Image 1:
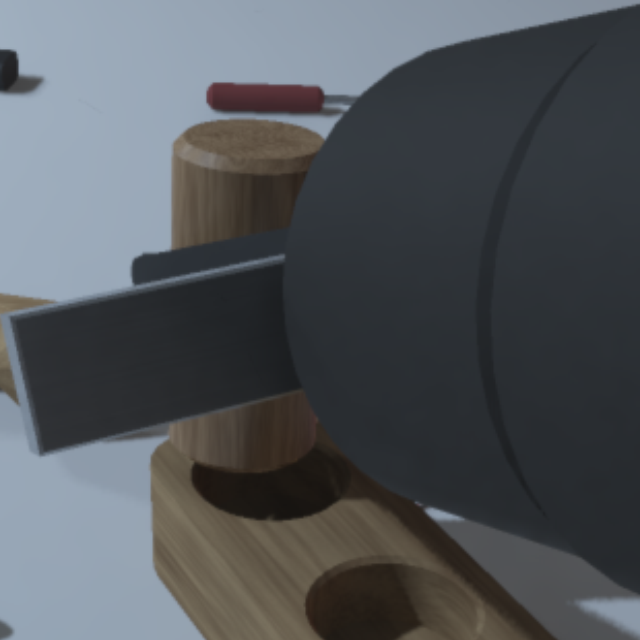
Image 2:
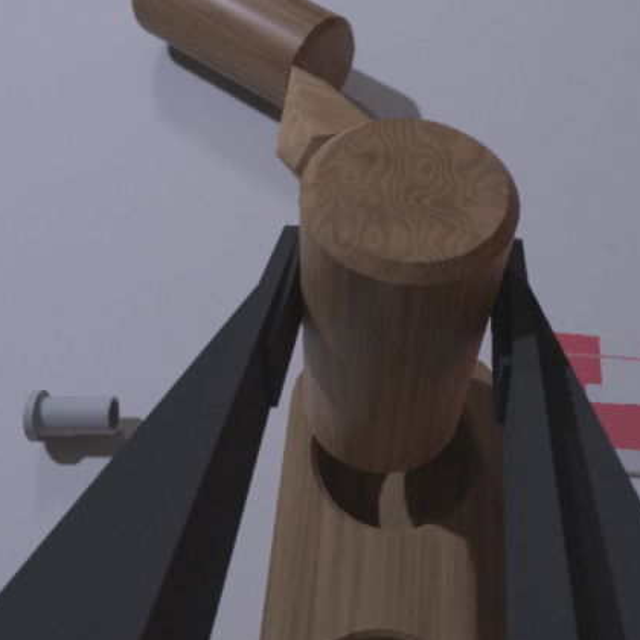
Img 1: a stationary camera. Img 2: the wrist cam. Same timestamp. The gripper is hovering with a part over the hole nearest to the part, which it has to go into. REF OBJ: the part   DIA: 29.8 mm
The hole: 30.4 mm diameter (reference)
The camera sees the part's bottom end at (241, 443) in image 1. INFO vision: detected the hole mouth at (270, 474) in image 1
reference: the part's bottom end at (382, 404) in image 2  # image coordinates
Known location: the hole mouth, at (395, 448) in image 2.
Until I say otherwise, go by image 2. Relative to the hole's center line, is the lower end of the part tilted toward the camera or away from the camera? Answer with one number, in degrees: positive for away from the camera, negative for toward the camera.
-4

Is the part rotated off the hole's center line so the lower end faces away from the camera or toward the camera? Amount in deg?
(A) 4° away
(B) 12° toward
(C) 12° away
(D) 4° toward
D

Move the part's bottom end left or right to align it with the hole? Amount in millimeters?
right, 2.6 mm

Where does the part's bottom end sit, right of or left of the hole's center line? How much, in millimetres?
left, 2.6 mm

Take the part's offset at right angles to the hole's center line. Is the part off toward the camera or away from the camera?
away from the camera

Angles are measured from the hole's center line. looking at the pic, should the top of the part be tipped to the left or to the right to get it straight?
left

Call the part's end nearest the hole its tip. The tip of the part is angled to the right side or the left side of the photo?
It is angled to the left side.
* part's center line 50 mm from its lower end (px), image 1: (251, 202)
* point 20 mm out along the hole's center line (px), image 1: (273, 388)
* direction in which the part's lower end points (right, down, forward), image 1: [-0.05, 0.84, 0.54]
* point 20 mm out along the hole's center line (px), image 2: (396, 406)
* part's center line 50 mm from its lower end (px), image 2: (404, 240)
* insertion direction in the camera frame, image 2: [0.01, 0.54, 0.84]
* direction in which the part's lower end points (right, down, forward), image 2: [-0.06, 0.59, 0.80]
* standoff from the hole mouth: 4.2 mm
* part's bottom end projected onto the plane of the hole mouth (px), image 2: (382, 412)
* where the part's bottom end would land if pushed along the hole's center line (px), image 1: (241, 460)

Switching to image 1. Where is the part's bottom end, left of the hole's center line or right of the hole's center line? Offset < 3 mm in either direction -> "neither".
left
